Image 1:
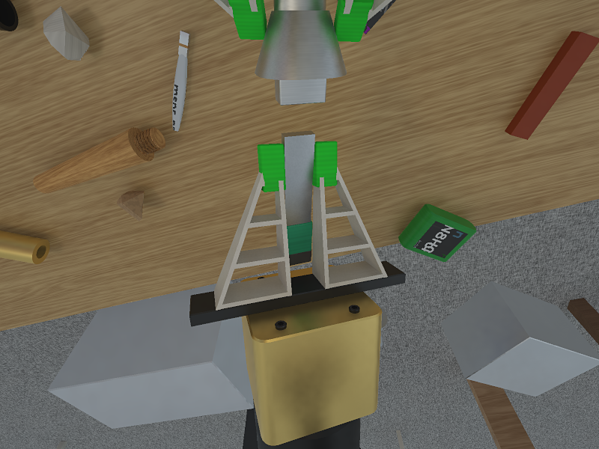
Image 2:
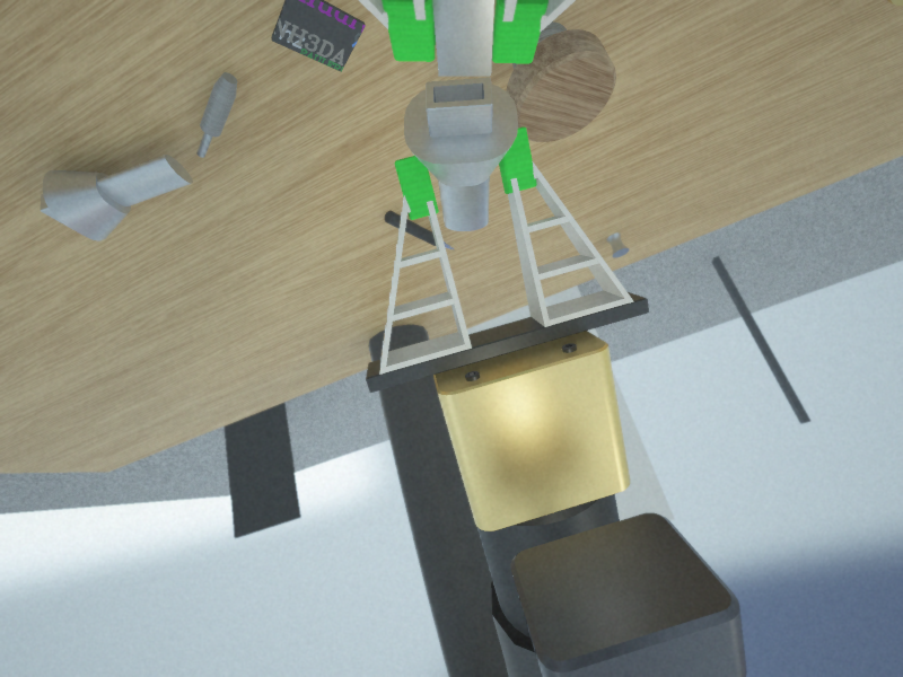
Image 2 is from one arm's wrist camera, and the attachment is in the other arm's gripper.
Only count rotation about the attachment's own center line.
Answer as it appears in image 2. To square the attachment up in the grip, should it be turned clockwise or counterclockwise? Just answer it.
Counterclockwise
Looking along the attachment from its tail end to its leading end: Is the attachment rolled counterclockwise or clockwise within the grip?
Counterclockwise
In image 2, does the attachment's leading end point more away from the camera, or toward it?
Toward
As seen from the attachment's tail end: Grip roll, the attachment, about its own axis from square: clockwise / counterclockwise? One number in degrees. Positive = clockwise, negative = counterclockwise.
-15
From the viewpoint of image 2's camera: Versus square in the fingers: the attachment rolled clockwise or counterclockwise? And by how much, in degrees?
15 degrees clockwise
